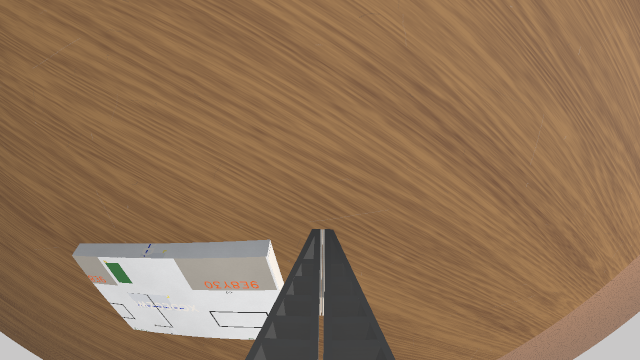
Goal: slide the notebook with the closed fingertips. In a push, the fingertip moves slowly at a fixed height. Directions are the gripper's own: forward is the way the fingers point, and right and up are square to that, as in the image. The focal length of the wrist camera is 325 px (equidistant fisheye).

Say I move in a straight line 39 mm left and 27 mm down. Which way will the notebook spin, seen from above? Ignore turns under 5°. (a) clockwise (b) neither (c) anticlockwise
b
